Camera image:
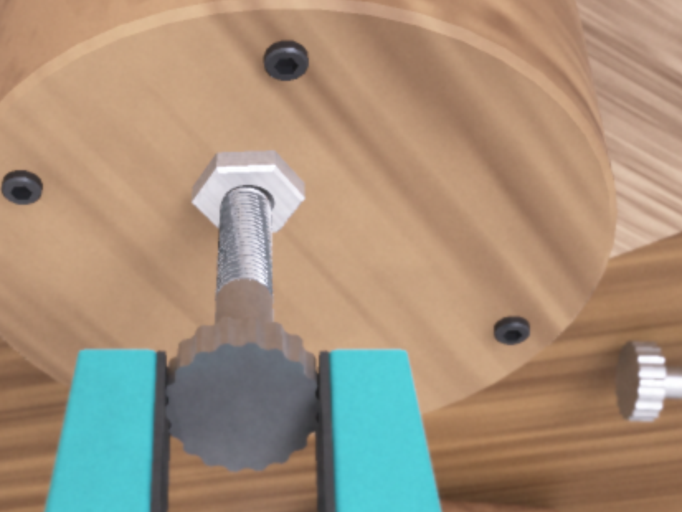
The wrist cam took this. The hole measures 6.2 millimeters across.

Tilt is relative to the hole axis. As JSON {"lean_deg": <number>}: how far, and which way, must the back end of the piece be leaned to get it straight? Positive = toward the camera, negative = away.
{"lean_deg": -20.8}
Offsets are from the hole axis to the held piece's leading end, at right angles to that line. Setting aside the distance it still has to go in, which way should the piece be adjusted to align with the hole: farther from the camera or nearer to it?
Farther
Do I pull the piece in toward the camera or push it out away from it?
Push it out away from the camera, 3.2 mm.
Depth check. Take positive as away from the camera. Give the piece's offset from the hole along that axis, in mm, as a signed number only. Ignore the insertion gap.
-3.2
